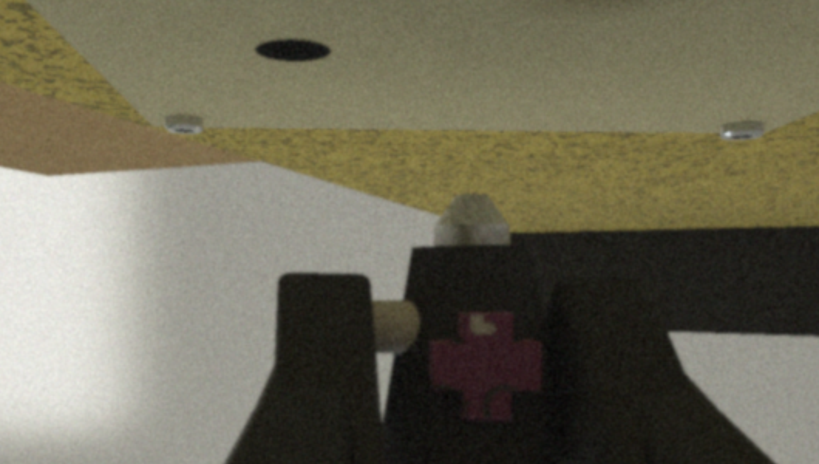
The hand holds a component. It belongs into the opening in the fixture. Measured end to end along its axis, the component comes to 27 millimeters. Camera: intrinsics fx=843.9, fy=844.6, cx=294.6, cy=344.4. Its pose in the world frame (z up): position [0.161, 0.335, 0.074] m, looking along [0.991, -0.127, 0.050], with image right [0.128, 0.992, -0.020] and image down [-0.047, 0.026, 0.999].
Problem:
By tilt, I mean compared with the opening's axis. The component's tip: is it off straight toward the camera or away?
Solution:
Toward, by 1.9°.

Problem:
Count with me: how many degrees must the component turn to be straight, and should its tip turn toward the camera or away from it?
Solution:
1.9 degrees, away from the camera.

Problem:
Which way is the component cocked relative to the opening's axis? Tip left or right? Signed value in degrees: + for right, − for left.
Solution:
-1.3

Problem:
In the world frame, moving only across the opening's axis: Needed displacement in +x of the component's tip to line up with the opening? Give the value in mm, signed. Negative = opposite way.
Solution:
1.2

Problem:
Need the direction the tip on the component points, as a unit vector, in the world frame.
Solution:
[-0.03, -0.02, -1.00]

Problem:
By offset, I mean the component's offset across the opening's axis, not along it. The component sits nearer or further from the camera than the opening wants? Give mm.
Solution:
Nearer, 1.8 mm.

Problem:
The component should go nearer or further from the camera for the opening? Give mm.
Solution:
Further, 1.8 mm.

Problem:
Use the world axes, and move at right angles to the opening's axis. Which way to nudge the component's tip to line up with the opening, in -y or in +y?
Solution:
-y

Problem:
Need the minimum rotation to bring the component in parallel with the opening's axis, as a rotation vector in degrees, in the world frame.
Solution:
[1, -2, 0]
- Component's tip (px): [471, 195]
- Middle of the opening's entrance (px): [293, 50]
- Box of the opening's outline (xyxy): [254, 39, 331, 61]
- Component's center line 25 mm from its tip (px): [469, 446]
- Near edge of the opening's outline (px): [289, 38]
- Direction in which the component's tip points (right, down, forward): [-0.01, -1.00, -0.08]
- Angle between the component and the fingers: 49.5°
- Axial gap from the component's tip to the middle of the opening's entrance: 14.6 mm
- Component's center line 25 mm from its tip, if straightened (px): [464, 448]
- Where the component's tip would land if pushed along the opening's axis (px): [476, 43]
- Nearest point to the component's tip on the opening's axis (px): [290, 196]
